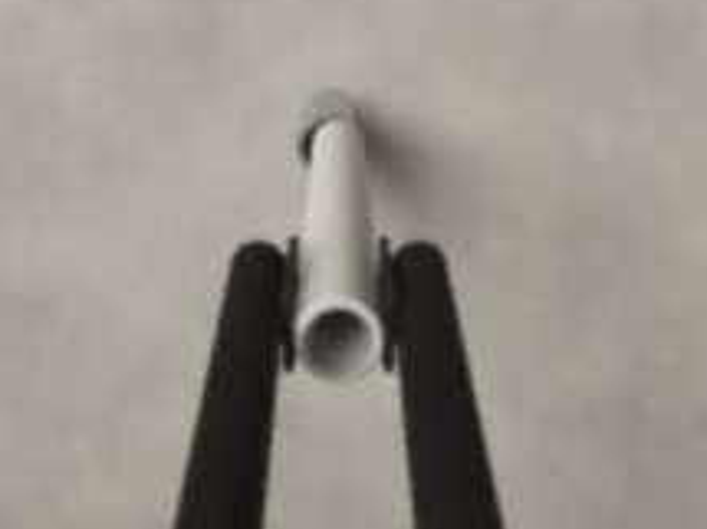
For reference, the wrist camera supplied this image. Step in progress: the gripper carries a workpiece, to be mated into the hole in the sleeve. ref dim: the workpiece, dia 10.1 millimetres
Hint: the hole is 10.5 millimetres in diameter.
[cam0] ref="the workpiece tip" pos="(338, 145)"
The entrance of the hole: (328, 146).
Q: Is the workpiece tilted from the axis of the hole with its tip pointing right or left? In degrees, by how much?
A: 0.0°
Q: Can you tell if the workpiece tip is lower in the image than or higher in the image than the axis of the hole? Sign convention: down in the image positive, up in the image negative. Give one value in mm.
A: -0.8
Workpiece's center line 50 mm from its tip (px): (338, 206)
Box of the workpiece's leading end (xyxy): [313, 120, 363, 169]
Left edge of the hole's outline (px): (302, 146)
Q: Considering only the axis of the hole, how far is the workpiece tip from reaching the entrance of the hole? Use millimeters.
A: Can't tell exactly when looking along the axis: probably 0 to 11 mm. A look from the side would settle it.
